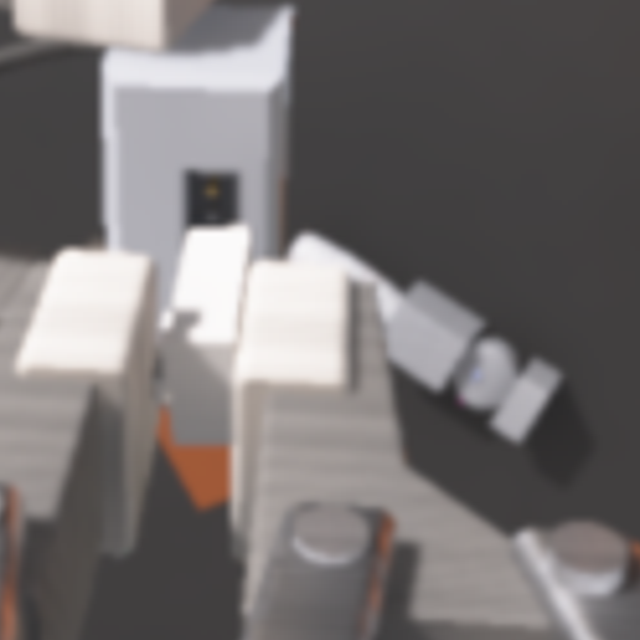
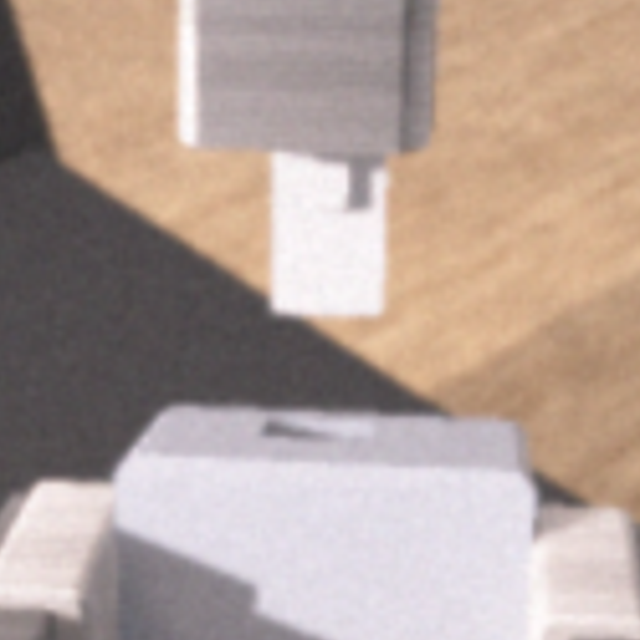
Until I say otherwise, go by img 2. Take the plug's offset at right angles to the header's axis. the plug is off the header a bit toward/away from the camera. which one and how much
away, 2.2 mm
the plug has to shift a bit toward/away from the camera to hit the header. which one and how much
toward, 2.2 mm
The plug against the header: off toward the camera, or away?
away
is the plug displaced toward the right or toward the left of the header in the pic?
toward the right
